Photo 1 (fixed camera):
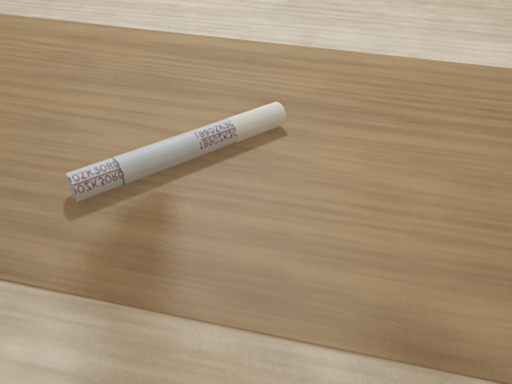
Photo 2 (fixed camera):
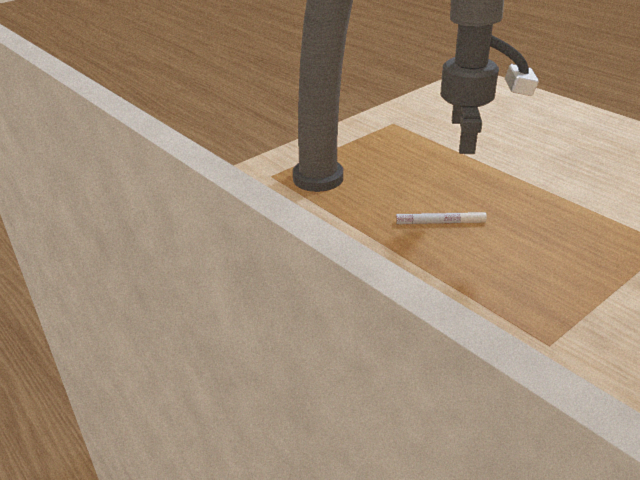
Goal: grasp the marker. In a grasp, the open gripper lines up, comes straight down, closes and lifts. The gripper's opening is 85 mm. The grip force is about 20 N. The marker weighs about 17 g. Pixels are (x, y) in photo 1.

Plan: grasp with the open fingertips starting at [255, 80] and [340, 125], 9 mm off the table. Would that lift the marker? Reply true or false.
false
